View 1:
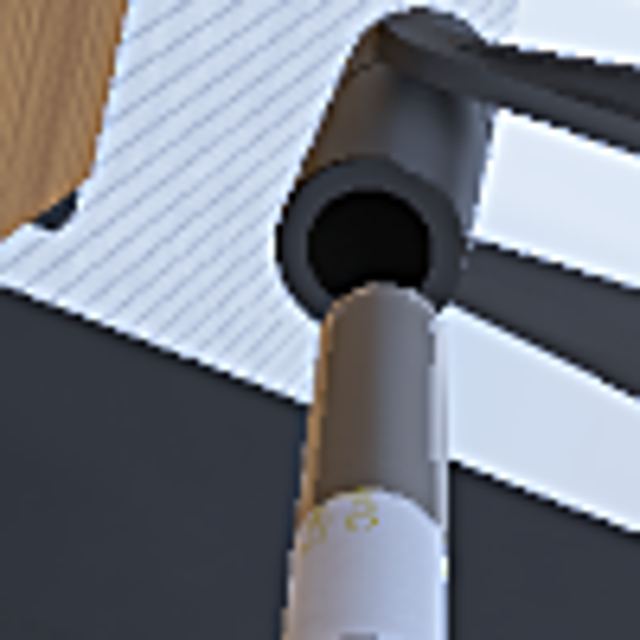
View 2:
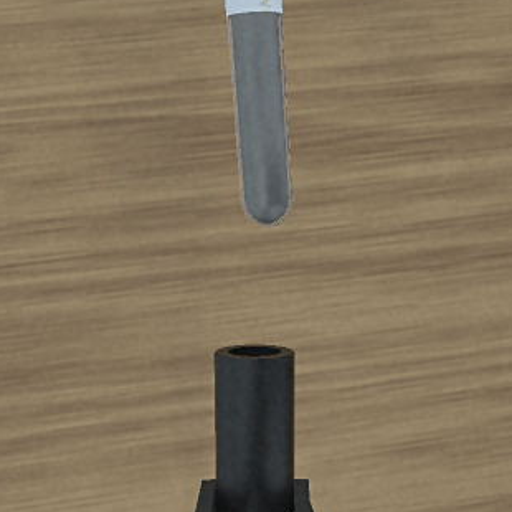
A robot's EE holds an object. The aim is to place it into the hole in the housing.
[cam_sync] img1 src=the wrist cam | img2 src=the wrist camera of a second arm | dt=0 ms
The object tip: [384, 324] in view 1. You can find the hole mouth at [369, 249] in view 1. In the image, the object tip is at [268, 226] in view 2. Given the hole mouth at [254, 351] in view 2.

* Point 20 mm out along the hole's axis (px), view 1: [349, 313]
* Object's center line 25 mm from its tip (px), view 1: [376, 449]
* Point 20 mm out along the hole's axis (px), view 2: [254, 265]
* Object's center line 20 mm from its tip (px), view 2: [262, 133]
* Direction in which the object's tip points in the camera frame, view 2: [0.06, 0.96, 0.28]
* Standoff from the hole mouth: 28.7 mm
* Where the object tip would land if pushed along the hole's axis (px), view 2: [268, 353]
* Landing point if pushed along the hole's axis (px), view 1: [410, 230]

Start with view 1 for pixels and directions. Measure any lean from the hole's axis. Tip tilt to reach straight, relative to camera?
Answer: 4.2° away from the camera.

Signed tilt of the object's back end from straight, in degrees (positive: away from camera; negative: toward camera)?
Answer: +4.2°

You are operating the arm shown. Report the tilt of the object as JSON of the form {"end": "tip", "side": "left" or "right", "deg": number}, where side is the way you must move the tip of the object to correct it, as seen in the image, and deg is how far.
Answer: {"end": "tip", "side": "right", "deg": 5.0}

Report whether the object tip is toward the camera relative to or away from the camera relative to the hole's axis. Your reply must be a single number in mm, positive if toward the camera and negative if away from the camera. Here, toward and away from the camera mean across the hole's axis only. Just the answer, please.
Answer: 3.1

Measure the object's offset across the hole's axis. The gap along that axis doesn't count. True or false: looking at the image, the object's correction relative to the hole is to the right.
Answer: False

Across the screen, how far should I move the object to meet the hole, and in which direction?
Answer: 3.3 mm to the left

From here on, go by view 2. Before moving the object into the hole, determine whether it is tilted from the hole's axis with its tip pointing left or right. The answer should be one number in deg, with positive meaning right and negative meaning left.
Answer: 3.9

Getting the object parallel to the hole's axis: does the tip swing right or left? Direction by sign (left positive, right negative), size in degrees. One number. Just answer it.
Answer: 3.9
